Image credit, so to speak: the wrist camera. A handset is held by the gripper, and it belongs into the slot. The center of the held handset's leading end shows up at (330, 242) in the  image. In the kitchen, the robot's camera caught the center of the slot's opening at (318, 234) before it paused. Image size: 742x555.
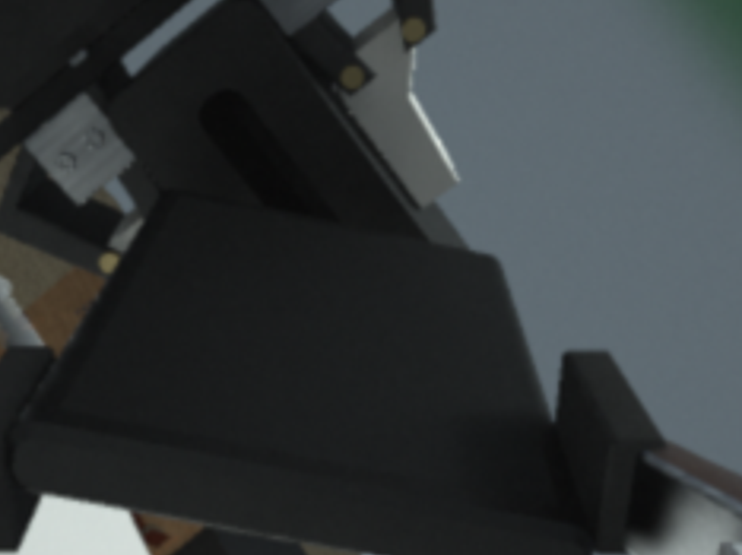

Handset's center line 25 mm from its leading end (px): (325, 288)
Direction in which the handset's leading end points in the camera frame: [0.03, -0.44, 0.90]
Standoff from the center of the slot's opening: 10 mm
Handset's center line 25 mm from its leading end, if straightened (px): (330, 286)
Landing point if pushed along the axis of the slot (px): (330, 226)

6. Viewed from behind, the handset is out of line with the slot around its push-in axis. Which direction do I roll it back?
Clockwise

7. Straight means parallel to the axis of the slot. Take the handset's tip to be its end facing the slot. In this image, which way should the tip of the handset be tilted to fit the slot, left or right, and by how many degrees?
Left, 2 degrees

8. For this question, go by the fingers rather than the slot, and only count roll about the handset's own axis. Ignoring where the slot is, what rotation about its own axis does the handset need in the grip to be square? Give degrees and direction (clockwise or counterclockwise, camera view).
11° counterclockwise

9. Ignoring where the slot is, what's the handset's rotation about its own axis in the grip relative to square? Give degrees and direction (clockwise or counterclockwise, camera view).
11° clockwise

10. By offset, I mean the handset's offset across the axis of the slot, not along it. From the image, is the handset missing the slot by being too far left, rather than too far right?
No

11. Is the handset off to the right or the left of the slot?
It's off to the right.

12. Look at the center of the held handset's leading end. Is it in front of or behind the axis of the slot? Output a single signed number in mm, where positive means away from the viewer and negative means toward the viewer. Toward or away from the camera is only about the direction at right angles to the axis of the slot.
-2

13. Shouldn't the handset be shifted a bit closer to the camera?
No
